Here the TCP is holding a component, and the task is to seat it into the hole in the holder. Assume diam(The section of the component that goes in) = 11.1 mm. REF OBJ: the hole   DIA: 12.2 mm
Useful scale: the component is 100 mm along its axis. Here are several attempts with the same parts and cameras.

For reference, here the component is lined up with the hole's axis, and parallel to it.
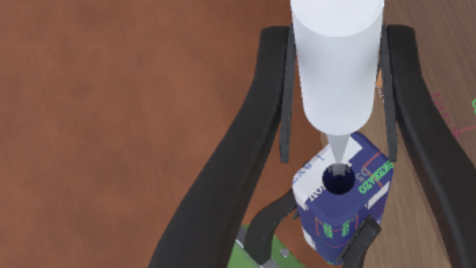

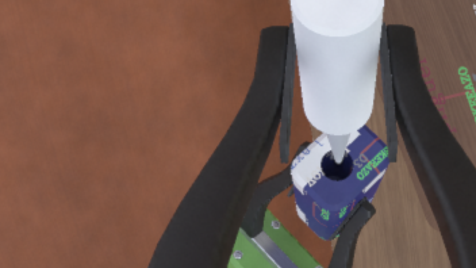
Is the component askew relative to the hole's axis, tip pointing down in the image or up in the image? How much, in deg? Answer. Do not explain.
Down, 5°

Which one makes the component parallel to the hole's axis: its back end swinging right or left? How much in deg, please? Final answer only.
Right, 2°

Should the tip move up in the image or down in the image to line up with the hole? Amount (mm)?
Up, 4.1 mm

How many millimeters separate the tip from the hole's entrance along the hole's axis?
Hard to tell when looking along the axis: about 12 to 37 mm. A side view would settle it.

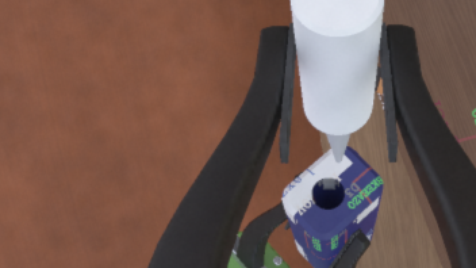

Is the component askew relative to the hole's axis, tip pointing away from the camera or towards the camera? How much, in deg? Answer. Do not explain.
0°

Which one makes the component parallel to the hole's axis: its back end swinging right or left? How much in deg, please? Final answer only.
0°

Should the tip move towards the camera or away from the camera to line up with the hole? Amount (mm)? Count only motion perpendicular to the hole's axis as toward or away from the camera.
Towards, 4.6 mm
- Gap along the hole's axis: 24.6 mm

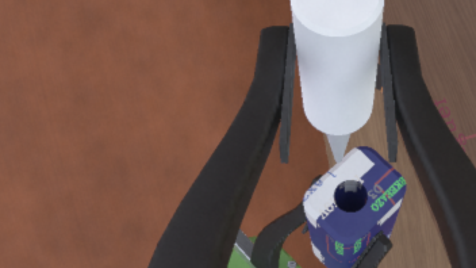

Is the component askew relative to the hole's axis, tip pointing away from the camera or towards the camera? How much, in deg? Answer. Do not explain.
0°

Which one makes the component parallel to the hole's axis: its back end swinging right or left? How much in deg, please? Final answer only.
0°

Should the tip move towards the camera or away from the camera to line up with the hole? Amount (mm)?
Towards, 7.0 mm
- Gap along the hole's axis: 19.5 mm

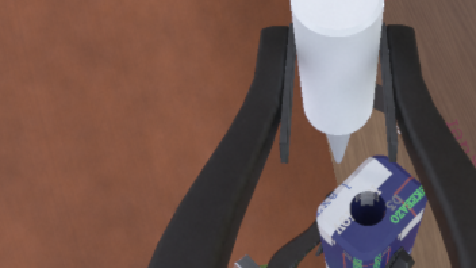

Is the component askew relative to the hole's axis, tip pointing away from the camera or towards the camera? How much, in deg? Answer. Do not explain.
Away, 3°

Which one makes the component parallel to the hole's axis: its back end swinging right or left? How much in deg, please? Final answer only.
Left, 1°

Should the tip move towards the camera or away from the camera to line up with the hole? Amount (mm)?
Towards, 15.7 mm
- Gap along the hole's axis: 4.4 mm

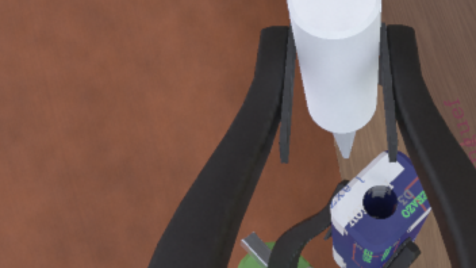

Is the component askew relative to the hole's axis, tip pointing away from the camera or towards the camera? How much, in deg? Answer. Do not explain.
Away, 1°

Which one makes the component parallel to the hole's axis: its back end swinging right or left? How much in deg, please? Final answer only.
Right, 2°

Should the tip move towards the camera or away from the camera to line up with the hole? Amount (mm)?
Towards, 11.8 mm
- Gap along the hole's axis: 10.7 mm

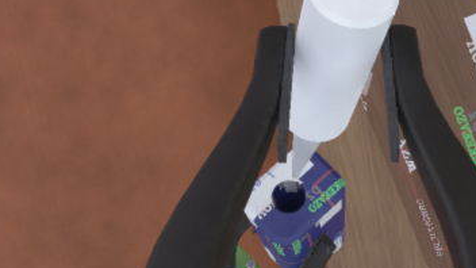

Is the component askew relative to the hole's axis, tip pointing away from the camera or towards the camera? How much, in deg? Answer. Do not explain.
Towards, 2°

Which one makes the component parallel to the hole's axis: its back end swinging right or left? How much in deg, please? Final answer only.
Left, 11°

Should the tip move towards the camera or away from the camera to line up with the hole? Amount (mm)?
Towards, 1.0 mm
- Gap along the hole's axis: 19.3 mm

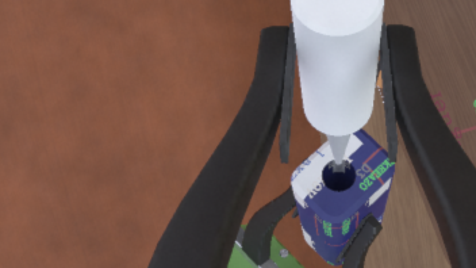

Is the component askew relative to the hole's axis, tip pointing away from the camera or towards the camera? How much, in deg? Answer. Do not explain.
0°

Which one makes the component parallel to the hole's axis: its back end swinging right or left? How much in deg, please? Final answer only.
0°

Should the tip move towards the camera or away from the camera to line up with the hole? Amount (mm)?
0.0 mm
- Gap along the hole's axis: 15.3 mm
